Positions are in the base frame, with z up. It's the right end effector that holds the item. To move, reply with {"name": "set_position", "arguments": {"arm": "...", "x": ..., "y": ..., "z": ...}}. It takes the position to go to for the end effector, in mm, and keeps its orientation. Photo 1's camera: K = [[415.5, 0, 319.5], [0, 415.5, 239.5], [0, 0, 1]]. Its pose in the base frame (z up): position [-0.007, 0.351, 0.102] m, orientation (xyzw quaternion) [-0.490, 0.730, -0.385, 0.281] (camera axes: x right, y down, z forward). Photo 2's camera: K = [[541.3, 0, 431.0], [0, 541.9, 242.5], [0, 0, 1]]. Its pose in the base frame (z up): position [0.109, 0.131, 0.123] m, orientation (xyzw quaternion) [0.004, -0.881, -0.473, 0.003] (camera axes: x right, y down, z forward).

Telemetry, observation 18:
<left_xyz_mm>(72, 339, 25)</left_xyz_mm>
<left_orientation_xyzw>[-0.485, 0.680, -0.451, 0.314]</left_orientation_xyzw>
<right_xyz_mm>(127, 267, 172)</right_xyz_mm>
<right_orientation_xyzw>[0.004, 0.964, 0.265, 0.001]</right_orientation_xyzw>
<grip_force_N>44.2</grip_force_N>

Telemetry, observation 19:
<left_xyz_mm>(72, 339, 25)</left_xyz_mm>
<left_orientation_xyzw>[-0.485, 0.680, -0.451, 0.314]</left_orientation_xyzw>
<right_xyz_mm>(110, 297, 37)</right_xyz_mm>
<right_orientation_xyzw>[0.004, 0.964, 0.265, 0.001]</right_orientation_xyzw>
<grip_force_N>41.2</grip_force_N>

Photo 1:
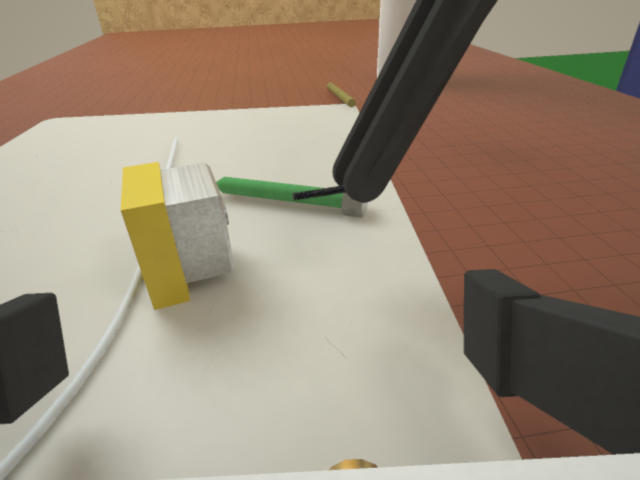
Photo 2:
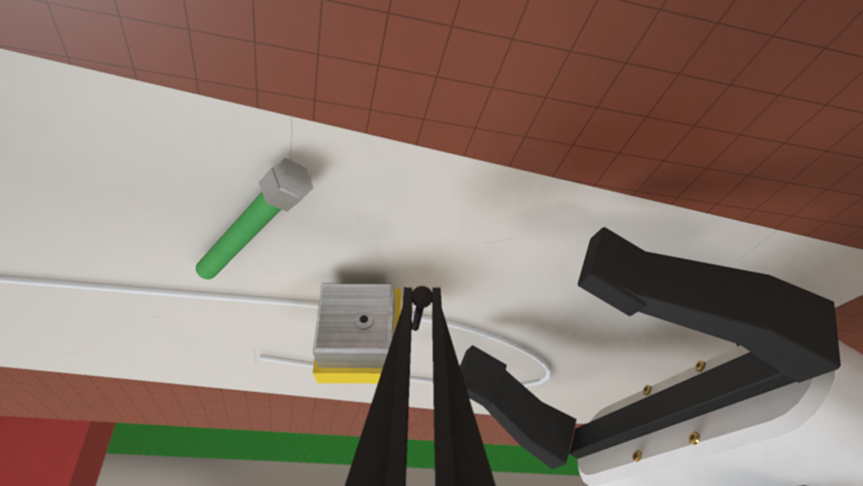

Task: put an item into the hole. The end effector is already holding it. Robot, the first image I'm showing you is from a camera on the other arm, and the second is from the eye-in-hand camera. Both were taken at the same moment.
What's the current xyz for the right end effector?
(110, 297, 37)
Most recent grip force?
41.2 N
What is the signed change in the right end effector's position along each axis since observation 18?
(-17, 30, -135)
